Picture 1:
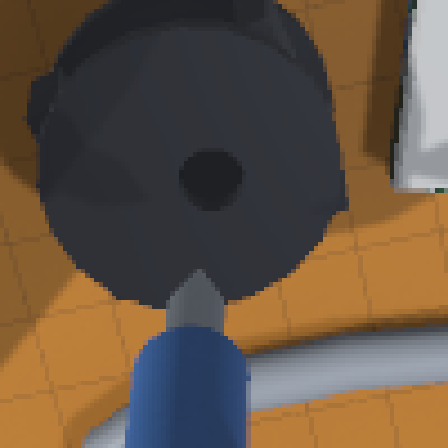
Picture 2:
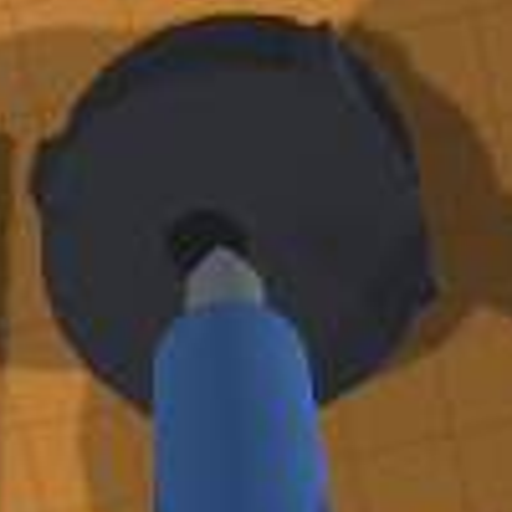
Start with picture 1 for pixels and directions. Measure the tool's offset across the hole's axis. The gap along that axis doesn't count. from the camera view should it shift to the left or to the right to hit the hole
to the right
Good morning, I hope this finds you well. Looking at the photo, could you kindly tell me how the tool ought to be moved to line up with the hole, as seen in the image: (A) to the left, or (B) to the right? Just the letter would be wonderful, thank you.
B
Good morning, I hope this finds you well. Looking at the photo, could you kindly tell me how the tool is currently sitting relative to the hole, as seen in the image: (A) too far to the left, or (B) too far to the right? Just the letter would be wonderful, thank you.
A
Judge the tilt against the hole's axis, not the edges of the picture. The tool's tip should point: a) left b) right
a
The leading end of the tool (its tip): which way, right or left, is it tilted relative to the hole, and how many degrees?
Right, 2°
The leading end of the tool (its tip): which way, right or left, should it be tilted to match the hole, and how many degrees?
Left, 2°
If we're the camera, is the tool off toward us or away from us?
away from us
